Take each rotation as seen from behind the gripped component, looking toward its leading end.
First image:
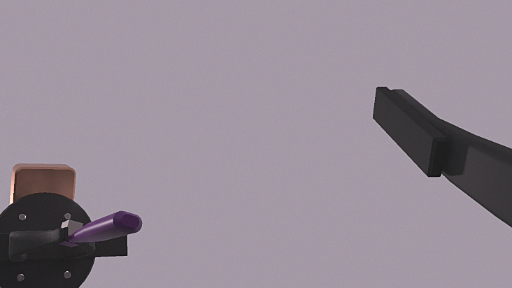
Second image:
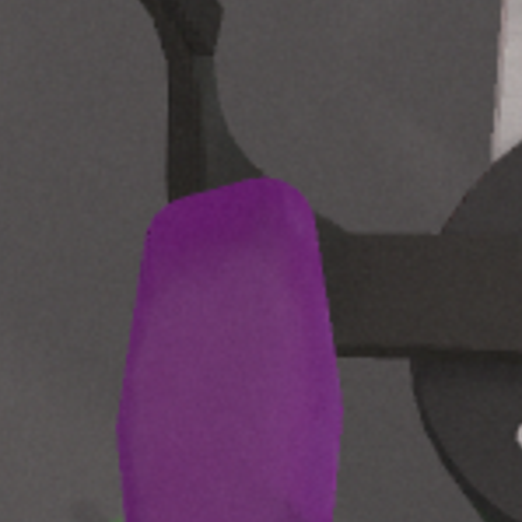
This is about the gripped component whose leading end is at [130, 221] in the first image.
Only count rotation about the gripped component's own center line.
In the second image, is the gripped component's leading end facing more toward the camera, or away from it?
Away
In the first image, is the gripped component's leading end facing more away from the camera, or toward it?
Toward
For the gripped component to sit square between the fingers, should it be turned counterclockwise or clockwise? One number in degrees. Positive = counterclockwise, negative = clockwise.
-16
